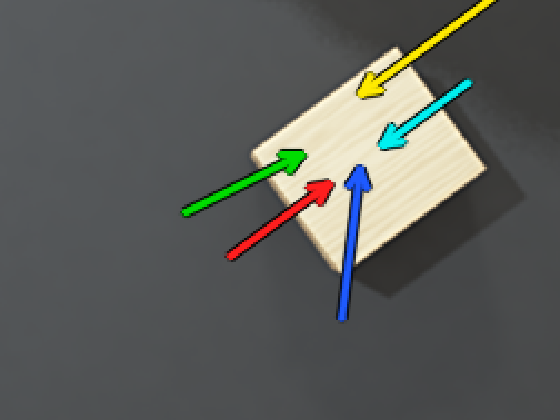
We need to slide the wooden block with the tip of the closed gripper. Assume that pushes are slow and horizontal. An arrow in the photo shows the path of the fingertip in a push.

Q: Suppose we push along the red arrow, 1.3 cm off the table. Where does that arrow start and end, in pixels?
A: From (230, 256) to (328, 184)

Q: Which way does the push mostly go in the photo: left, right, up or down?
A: right

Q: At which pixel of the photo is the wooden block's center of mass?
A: (363, 162)

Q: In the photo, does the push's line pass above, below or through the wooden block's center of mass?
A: Through it

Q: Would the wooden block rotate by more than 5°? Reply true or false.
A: false
